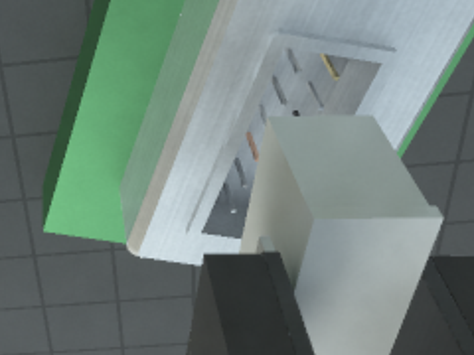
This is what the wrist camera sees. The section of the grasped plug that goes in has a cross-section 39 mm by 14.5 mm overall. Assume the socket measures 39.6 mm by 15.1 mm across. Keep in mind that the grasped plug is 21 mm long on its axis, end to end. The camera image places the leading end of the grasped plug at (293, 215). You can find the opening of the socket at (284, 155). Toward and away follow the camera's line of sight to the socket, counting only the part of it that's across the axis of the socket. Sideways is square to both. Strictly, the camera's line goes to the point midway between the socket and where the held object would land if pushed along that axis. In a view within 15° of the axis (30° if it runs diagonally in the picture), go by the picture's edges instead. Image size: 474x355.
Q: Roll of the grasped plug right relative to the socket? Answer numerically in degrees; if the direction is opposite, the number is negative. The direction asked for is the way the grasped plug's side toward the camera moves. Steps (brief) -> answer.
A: Across its leading end, its midline runs from (245, 216) to (341, 215)
Matched to the socket, that would run from (248, 209) to (338, 221)
So it's rolled about 11° left
Final answer: -11
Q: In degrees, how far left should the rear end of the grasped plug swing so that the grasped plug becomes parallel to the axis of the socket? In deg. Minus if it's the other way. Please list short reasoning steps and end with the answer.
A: Leading end at (293, 215)
20 mm back along its center line: (339, 324)
If it were straight, that would be at (335, 325)
The difference has a component of 3.8 px right
At about 7.94 px/mm, that's 3.8 / 7.94 = 0.5 mm
Its rear end leans asin(0.5 / 20) = 1° that way, so its leading end points left
Final answer: 1
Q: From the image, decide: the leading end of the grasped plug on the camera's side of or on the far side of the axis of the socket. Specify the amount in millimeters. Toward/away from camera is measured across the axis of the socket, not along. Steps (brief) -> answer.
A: Leading end at (293, 215), socket at (284, 155)
Gap along the axis ≈ 10.7 mm
Pushed straight in, it lands at (275, 168)
Its miss has a component of 9.8 px away from the camera
Scale that way ≈ 4.54 px/mm
Offset = 9.8 / 4.54 = 2.2 mm
Final answer: 2.2 mm to the far side
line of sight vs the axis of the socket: 44 degrees
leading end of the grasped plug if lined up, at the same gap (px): (303, 202)
